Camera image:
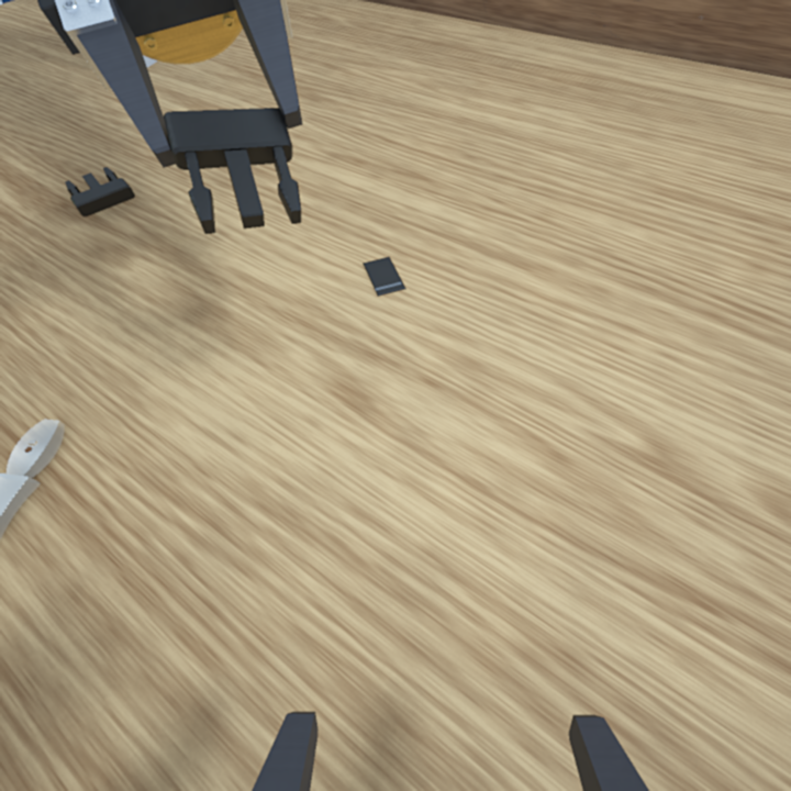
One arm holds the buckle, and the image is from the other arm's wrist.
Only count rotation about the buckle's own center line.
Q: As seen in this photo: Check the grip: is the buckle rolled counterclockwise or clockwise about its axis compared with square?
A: Clockwise

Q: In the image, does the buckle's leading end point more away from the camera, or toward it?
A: Toward

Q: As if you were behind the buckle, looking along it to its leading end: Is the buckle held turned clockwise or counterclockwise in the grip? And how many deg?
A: 12° counterclockwise

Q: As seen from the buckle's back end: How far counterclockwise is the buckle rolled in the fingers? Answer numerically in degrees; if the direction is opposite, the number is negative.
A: 12
